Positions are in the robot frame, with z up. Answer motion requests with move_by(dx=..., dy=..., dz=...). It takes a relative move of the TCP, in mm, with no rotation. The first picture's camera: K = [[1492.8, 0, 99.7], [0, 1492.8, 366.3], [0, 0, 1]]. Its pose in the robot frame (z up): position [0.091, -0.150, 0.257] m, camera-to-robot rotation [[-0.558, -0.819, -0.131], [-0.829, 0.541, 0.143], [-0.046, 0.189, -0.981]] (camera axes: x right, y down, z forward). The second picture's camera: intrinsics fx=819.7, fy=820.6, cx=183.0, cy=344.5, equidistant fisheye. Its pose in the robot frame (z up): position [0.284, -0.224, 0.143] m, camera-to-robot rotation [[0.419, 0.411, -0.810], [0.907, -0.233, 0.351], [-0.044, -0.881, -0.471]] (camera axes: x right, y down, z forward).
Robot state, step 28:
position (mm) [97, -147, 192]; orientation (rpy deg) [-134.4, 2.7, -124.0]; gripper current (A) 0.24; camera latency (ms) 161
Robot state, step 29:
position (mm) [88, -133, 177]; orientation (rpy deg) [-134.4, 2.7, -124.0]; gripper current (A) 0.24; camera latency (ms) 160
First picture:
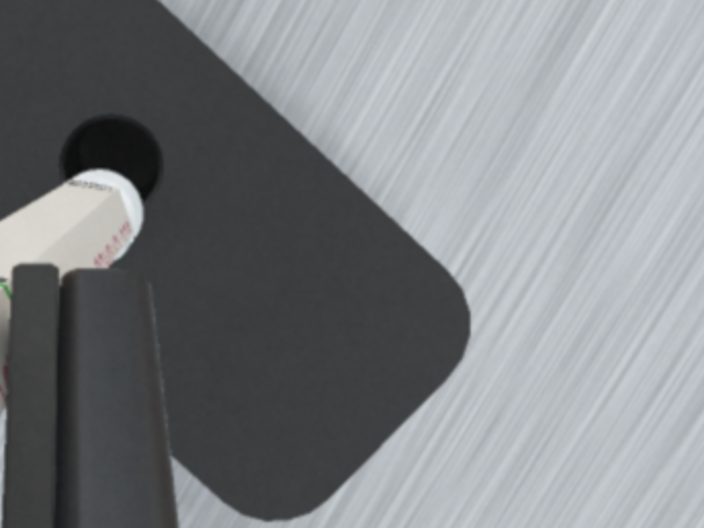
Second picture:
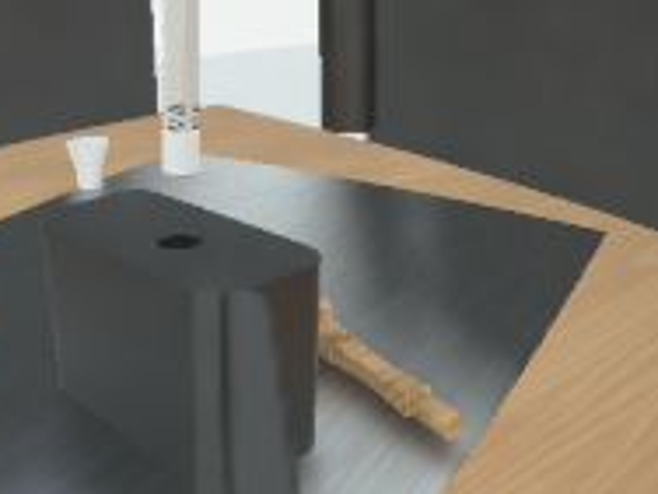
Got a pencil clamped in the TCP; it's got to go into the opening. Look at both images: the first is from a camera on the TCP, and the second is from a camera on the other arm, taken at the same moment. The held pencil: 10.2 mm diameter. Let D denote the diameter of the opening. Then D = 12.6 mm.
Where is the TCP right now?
[88, -133, 177]

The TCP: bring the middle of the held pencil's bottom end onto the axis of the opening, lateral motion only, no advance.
move_by(dx=3, dy=-3, dz=0)
